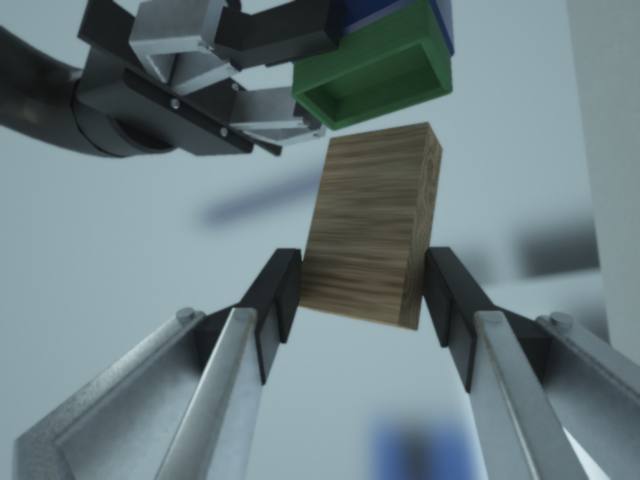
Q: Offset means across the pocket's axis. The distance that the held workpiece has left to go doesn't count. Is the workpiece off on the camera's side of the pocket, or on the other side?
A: the other side

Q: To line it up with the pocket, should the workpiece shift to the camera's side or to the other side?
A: the camera's side

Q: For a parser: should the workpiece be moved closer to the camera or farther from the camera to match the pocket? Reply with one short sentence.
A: It should be moved closer to the camera.

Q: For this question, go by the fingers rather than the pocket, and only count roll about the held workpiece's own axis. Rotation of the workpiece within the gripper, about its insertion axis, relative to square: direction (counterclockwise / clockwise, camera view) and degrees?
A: counterclockwise, 27°

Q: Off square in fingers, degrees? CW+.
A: -27°

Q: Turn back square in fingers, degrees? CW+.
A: +27°

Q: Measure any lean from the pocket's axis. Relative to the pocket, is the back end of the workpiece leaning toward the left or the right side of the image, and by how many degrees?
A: Toward the left side, 10 degrees

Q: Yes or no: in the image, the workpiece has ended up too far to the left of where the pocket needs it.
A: No

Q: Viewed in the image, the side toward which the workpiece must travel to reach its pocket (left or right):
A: Left

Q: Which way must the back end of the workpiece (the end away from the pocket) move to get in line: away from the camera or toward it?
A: Away from the camera

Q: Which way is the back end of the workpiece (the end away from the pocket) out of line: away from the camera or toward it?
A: Toward it

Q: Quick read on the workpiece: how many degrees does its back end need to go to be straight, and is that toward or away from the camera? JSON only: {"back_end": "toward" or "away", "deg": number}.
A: {"back_end": "away", "deg": 2}
